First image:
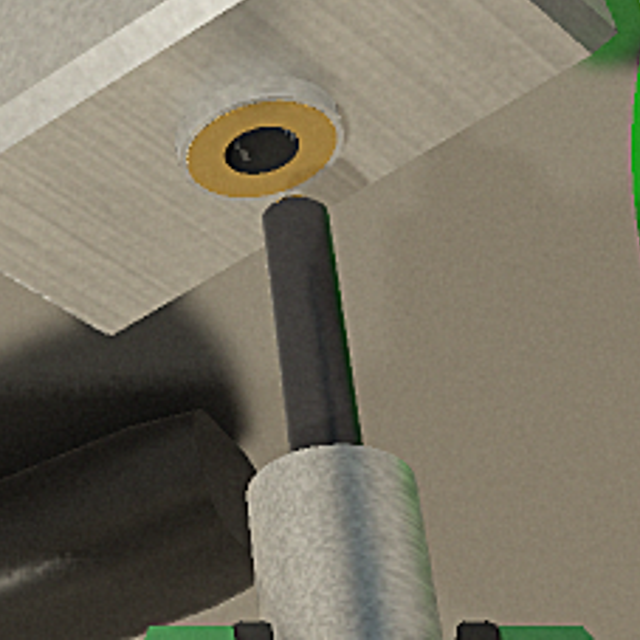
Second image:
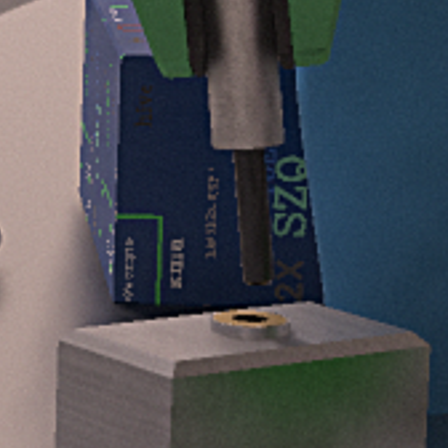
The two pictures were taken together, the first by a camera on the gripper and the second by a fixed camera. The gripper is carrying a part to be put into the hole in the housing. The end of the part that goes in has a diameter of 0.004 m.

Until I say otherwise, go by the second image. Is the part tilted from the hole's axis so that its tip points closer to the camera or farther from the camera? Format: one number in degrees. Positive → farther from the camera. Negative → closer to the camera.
-1
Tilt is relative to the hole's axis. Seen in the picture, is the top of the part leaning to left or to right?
left
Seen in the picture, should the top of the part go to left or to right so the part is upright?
right
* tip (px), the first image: (294, 209)
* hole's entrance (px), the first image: (261, 149)
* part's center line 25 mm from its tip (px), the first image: (349, 619)
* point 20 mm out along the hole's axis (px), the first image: (340, 449)
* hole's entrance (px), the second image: (250, 318)
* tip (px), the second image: (259, 283)
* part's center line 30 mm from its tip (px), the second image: (241, 49)
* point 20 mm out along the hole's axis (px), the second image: (256, 163)
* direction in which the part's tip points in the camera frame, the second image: [0.09, 0.99, 0.12]
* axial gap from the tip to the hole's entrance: 4.6 mm
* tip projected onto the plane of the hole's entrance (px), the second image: (257, 319)
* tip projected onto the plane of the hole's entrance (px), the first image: (277, 147)
